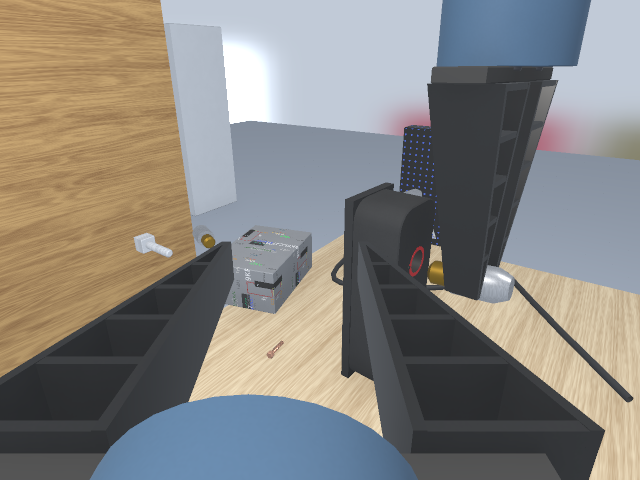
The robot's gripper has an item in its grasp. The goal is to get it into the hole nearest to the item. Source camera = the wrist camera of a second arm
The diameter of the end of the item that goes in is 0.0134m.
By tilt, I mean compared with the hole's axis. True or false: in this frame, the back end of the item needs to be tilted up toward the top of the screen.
False

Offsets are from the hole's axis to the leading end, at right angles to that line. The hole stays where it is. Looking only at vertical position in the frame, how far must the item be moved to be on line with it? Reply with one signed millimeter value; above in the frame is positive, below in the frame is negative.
+3.0 mm

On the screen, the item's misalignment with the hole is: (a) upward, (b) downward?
(b) downward
